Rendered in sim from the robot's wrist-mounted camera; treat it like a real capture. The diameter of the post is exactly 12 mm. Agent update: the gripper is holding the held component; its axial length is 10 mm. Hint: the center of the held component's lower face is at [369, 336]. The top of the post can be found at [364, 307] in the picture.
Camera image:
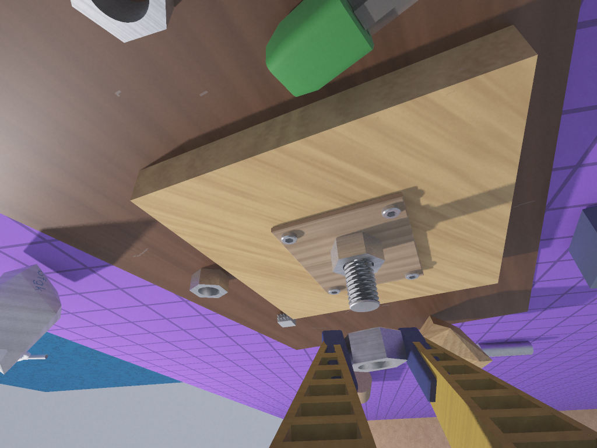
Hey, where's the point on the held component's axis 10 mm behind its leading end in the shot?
[376, 364]

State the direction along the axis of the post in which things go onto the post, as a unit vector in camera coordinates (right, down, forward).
[-0.03, -0.83, 0.56]

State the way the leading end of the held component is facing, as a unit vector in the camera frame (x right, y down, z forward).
[-0.09, -0.82, 0.56]

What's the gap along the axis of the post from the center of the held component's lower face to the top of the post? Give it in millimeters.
11.0 mm

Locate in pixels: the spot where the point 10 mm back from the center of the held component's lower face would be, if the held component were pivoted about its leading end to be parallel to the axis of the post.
[374, 365]

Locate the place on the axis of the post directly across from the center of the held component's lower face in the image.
[369, 336]

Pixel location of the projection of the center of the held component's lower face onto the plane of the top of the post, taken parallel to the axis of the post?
[365, 307]
